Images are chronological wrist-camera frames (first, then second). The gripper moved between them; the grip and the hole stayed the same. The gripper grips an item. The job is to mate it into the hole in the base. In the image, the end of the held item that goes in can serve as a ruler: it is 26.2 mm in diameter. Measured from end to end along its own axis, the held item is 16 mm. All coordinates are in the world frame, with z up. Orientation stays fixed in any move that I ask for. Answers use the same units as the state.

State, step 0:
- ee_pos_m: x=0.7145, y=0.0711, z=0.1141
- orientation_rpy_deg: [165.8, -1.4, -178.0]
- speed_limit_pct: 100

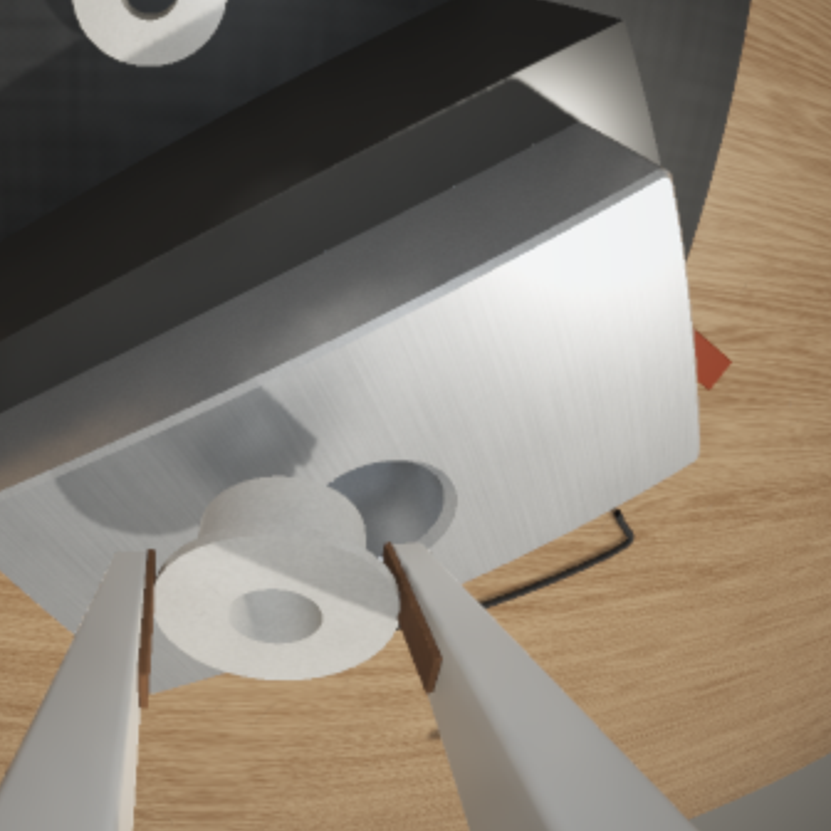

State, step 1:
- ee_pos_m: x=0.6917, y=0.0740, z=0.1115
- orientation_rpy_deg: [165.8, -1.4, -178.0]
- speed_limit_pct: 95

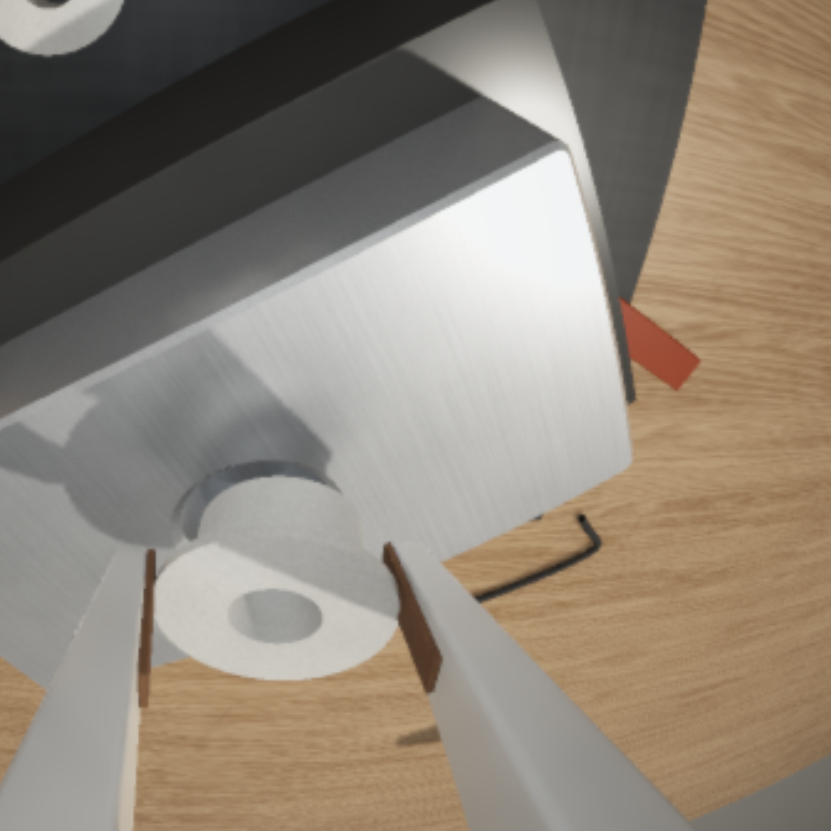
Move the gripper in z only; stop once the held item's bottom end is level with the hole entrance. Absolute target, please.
x=0.6917, y=0.0740, z=0.1022

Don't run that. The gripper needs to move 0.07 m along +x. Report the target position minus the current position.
x=0.0700, y=0.0000, z=0.0000

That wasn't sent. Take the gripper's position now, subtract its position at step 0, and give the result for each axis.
x=-0.0228, y=0.0029, z=-0.0026
